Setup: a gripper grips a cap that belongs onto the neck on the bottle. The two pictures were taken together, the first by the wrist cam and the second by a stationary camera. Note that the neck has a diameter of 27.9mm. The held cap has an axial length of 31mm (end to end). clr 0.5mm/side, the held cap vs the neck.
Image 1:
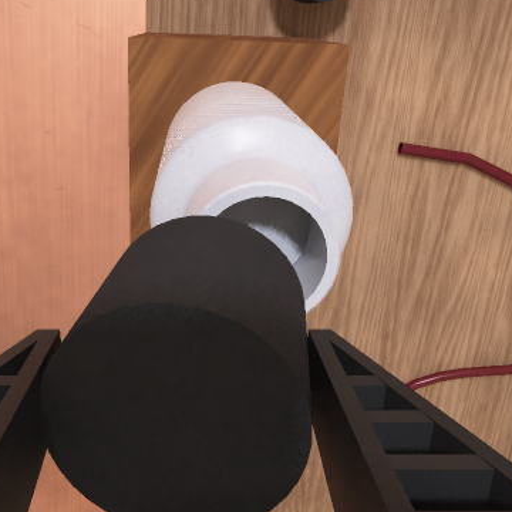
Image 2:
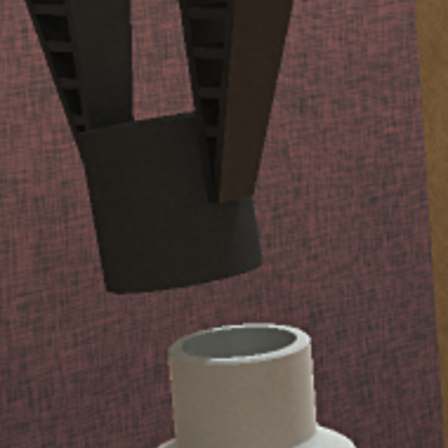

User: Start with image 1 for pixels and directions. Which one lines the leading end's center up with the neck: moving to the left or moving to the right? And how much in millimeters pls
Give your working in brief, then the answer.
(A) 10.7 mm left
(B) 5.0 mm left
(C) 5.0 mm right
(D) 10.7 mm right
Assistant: Leading end at [205, 309], neck at [262, 259]
Gap along the axis ≈ 12.6 mm
Pushed straight on, it lands at [204, 279]
Its miss has a component of 60.4 px to the left
Scale that way ≈ 5.65 px/mm
Offset = 60.4 / 5.65 = 10.7 mm
So: D
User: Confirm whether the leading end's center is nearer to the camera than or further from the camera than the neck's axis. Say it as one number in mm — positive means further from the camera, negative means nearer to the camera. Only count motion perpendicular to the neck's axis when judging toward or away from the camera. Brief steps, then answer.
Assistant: Image 1: leading end at [205, 309], neck at [262, 259]
Image 2: leading end at [184, 277], neck at [238, 341]
Let g be the gap along the axis, d the offset away from image 1's camera, and s the offset to the right in image 1
s ≈ -10.7 mm
In image 1 it looks 5.3 mm out along the axis: 0.37 g + 0.92 d + 0.12 s = 5.3
In image 2 it looks 13.5 mm out along the axis: 0.97 g - 0.2 d - 0.16 s = 13.5
Solving: g = 12.6 mm, d = 2.1 mm
So: 2.1
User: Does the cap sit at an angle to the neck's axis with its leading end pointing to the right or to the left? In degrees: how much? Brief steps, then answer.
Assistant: Leading end at [205, 309]
30 mm back along its center line: [173, 421]
If it were straight, that would be at [208, 422]
The difference has a component of 34.4 px to the left
At about 8.65 px/mm, that's 34.4 / 8.65 = 4.0 mm
Its back end leans asin(4.0 / 30) = 8° that way, so its leading end points to the right
So: 8° right
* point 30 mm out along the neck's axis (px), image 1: [284, 341]
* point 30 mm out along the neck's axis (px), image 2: [226, 191]
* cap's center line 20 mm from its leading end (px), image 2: [167, 177]
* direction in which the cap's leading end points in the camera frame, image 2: [0.17, 0.98, 0.05]
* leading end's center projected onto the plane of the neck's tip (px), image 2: [190, 339]
